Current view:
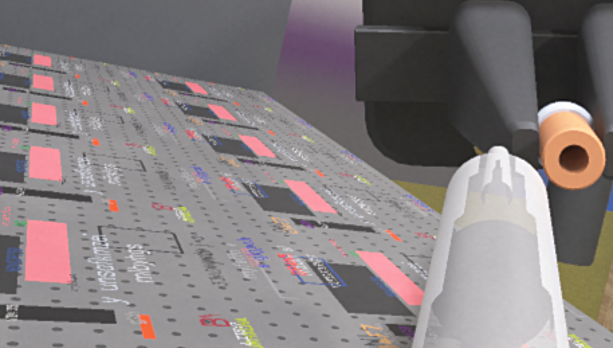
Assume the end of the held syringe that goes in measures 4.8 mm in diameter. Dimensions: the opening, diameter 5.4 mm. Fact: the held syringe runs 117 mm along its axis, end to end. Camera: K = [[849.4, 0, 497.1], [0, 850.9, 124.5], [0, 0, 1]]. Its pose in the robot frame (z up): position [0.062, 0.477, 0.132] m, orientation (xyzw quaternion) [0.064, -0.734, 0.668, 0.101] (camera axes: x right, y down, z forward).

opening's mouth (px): (573, 159)
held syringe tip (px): (498, 156)
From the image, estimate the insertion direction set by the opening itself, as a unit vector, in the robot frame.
[-0.03, -1.00, 0.05]
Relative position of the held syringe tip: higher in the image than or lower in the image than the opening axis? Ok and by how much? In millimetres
0.6 mm higher
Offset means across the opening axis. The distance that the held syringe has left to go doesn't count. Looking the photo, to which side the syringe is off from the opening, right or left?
Left
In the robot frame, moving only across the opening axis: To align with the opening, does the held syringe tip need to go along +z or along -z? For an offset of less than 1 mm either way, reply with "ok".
+z
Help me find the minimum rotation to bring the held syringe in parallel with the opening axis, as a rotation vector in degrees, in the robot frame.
[5, 0, -1]
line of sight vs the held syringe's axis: 16°
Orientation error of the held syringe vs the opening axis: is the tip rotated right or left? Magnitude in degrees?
1° right
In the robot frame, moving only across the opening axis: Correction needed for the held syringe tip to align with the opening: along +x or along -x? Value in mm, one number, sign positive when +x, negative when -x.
-13.1
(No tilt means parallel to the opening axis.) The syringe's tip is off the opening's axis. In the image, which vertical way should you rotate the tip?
Down
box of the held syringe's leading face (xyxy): [487, 146, 508, 166]
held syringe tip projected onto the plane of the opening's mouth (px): (498, 156)
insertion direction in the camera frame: [0.00, -0.14, 0.99]
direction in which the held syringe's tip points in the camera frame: [0.01, -0.23, 0.97]
